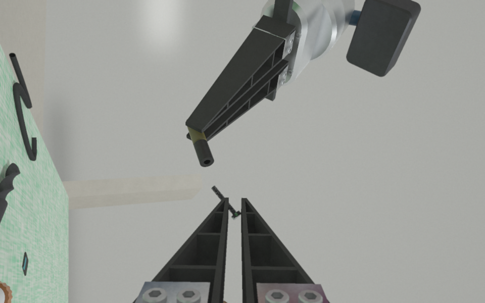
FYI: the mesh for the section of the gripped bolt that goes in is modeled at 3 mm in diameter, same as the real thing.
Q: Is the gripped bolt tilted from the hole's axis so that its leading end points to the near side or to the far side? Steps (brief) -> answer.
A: If it were straight, the gripped bolt would be seen about 57° from end-on
It's seen about 77° from end-on
Its tail end leans 77 - 57 = 20° to the far side, so its leading end points to the near side
So: Near side
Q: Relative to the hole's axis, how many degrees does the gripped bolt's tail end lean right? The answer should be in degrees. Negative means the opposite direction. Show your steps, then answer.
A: Leading end at [212, 186]
20 mm back along its center line: [235, 214]
If it were straight, that would be at [223, 217]
The difference has a component of 12.4 px right
At about 1.88 px/mm, that's 12.4 / 1.88 = 6.6 mm
Its tail end leans asin(6.6 / 20) = 19° that way, so its leading end points left
So: 19
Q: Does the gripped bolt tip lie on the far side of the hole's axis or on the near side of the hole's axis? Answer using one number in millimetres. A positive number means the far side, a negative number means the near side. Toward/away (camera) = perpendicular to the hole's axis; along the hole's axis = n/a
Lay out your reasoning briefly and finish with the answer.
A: Leading end at [212, 186], hole at [207, 162]
Gap along the axis ≈ 16.4 mm
Pushed straight in, it lands at [205, 164]
Its miss has a component of 1.7 px to the far side
Scale that way ≈ 1.03 px/mm
Offset = 1.7 / 1.03 = 1.7 mm
So: 1.7
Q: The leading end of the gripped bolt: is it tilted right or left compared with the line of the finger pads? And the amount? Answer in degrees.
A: Left, 41 degrees
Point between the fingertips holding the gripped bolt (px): [234, 208]
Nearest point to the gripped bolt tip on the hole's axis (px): [215, 184]
